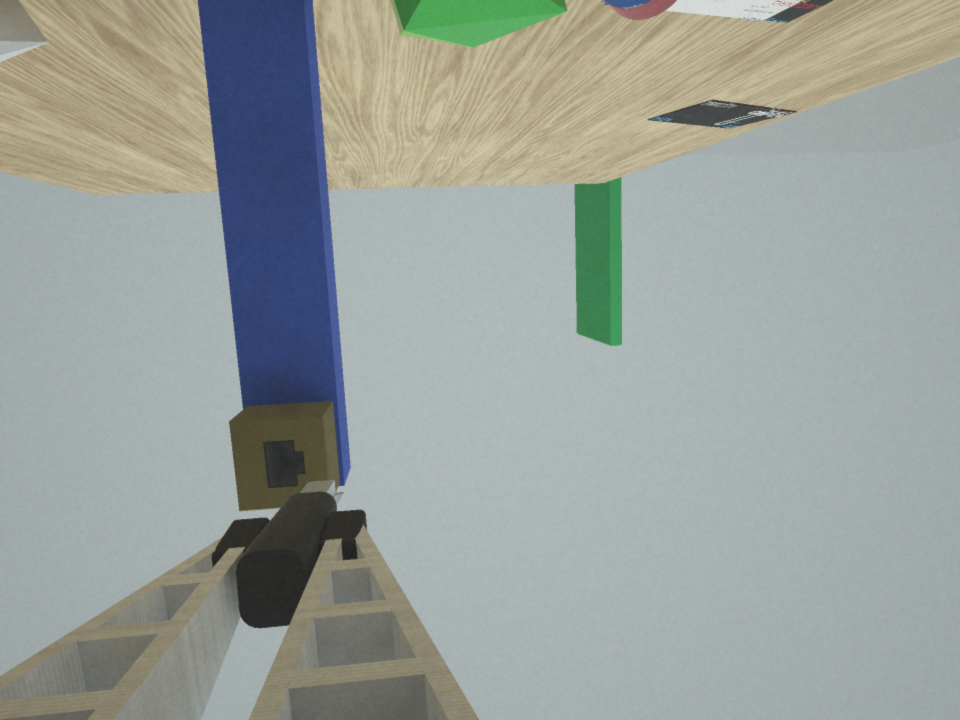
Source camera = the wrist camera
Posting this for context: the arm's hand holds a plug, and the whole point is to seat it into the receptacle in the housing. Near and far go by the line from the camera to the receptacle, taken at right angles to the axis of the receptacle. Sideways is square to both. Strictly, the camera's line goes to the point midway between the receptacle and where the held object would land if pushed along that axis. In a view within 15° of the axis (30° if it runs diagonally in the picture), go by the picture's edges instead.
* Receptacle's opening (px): (280, 464)
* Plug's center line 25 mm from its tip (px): (303, 536)
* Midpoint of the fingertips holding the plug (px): (301, 533)
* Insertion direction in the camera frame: [-0.10, -0.16, 0.98]
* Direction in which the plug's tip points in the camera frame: [-0.09, -0.05, 0.99]
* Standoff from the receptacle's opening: 10 mm
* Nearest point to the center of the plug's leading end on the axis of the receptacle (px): (271, 477)
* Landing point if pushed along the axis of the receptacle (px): (329, 488)
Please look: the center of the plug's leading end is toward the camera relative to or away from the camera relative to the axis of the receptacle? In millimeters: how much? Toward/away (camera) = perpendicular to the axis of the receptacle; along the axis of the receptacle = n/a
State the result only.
0 mm
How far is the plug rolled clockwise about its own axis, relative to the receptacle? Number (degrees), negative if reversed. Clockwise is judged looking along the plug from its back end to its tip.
0
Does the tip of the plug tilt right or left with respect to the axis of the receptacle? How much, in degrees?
4 deg right
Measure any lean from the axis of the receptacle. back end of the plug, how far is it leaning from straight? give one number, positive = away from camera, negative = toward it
-6°
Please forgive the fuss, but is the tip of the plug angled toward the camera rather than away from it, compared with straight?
No
